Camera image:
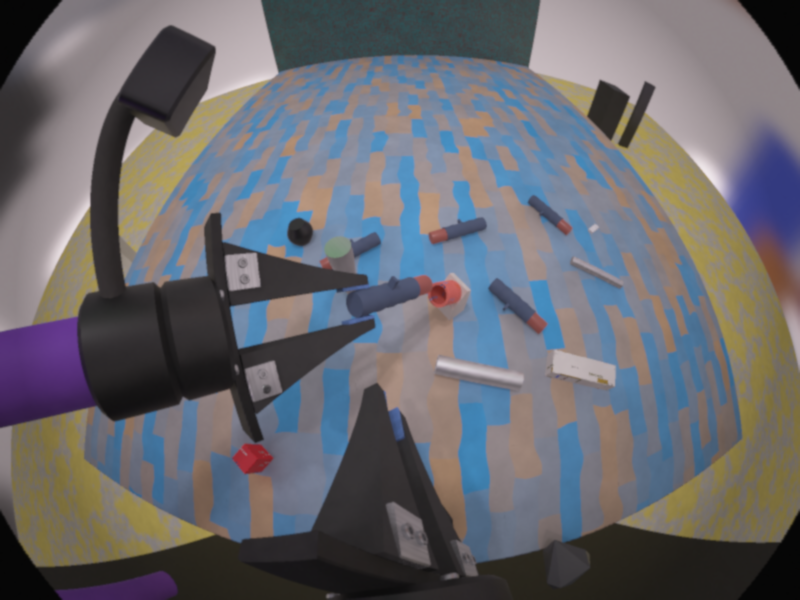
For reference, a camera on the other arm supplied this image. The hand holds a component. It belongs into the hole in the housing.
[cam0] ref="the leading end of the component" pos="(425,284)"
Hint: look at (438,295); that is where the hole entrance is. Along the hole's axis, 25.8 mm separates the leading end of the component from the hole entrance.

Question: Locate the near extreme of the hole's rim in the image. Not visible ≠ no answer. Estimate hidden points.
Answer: (446,293)
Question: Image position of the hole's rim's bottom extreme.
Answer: (439,304)
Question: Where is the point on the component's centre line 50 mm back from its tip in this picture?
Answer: (387,295)
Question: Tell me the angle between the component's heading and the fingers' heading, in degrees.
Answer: 4°
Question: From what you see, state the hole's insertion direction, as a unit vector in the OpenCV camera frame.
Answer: [0.66, -0.15, 0.74]
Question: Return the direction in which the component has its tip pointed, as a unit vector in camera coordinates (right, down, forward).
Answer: [0.64, -0.21, 0.73]
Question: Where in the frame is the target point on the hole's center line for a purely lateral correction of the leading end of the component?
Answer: (422,298)
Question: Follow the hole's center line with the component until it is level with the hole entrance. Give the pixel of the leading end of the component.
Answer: (440,281)
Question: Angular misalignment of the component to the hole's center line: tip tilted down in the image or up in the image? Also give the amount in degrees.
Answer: up, 4°
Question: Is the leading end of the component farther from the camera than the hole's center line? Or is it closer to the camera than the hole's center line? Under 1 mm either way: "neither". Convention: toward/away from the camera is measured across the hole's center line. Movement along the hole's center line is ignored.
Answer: closer
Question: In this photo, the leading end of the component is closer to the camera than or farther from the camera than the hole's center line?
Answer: closer
